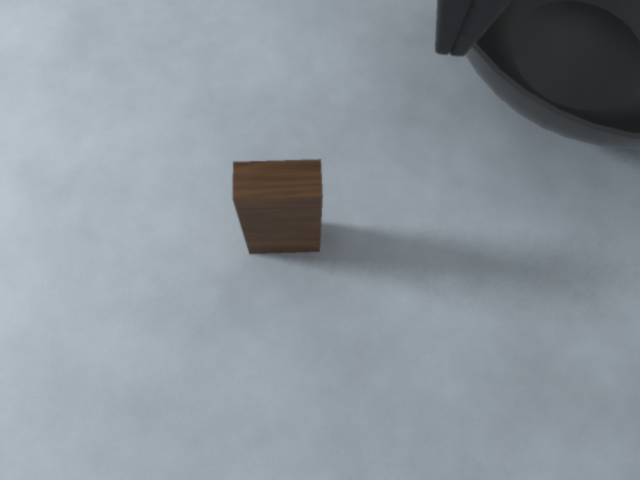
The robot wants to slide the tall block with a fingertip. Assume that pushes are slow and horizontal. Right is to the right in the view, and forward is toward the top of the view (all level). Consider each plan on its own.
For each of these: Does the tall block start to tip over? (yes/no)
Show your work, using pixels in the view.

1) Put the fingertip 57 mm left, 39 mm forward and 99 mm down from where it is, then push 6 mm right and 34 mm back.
Center of mass: (281, 211)
Path: (267, 121) to (278, 188)
The push is 58 mm up, and the edge of the base is 9 mm past the center of mass.
Tipping takes table friction over about 0.2, and most tables have more.
Answer: yes

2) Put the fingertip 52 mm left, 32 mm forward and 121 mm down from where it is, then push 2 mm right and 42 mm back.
Center of mass: (281, 211)
Path: (280, 157) to (282, 237)
The push is 36 mm up, and the edge of the base is 9 mm past the center of mass.
Tipping takes table friction over about 0.2, and most tables have more.
Answer: yes
